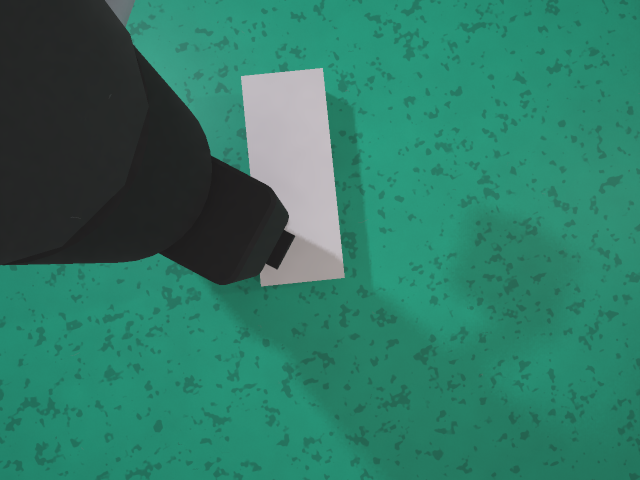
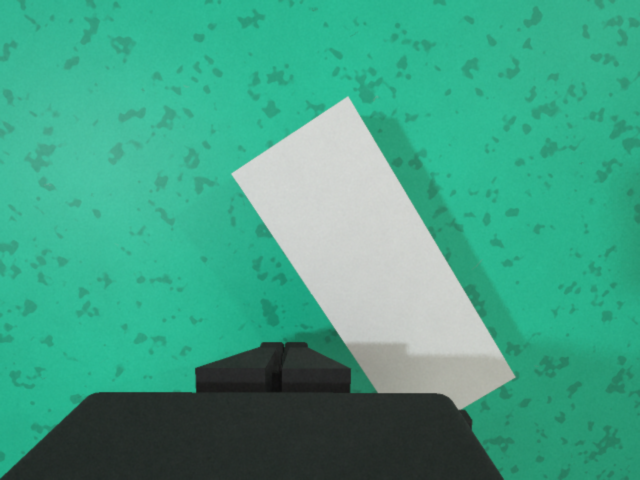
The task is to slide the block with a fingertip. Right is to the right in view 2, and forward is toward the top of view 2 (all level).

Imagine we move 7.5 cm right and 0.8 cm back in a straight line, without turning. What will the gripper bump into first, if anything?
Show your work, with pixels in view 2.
Path of the gripper's tip: (284, 365) to (462, 381)
Height above the table: 1.9 cm to 1.9 cm
After 1.5 cm, a finger hits the block at (353, 353).
Answer: The block
